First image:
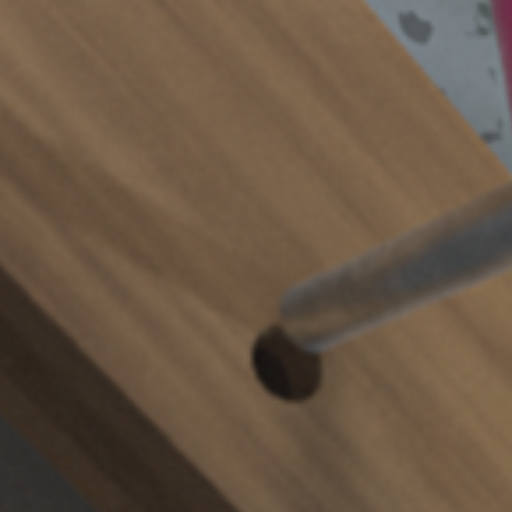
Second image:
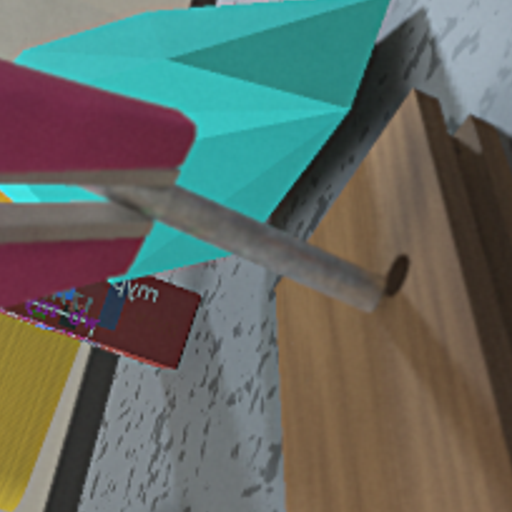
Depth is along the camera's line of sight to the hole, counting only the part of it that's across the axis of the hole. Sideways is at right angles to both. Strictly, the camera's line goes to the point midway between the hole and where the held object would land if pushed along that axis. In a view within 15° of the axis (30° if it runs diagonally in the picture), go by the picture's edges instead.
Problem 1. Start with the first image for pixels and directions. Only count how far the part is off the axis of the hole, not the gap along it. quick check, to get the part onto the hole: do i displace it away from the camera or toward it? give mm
toward the camera, 2.7 mm
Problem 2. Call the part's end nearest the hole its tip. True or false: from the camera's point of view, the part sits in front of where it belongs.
False
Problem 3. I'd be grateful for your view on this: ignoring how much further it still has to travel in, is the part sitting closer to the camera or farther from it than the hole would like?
farther
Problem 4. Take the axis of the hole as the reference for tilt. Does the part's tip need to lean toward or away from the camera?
It needs to lean away from the camera.
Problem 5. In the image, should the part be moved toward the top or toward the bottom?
Bottom
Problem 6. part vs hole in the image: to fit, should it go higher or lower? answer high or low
low
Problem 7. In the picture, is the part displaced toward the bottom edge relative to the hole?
No
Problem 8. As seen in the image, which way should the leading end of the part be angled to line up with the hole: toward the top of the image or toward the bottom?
bottom
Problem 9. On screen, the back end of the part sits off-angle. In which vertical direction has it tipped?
Down
